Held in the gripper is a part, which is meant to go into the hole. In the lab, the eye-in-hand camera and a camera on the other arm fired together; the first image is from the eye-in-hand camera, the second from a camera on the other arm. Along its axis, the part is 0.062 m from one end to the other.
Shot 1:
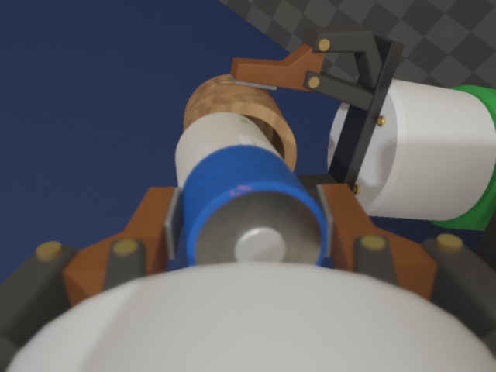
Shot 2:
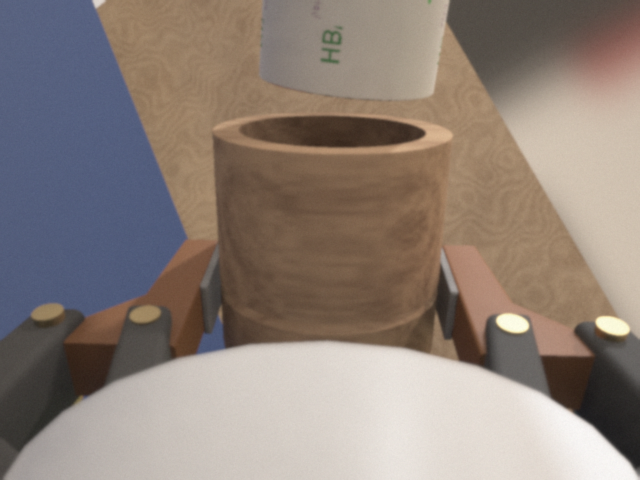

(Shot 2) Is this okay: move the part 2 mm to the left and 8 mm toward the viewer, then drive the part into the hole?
No. Swing the part's back end 5° to the left and 4° away from the viewer, pivoting on its tip. Then make that move, and guide it straight in.
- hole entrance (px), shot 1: [240, 158]
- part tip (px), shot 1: [222, 157]
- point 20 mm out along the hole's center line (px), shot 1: [245, 182]
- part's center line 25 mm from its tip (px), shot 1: [234, 186]
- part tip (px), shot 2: [345, 83]
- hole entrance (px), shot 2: [332, 129]
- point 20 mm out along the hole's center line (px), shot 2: [334, 11]
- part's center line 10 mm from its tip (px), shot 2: [351, 28]
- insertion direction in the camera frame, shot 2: [-0.02, 0.94, 0.35]
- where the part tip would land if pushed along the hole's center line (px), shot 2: [344, 122]
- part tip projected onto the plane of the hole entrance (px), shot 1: [221, 149]
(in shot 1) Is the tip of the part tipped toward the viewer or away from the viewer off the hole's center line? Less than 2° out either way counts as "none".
away
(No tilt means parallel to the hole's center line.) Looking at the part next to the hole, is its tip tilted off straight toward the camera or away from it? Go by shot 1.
Its tip is tilted off away from the camera.
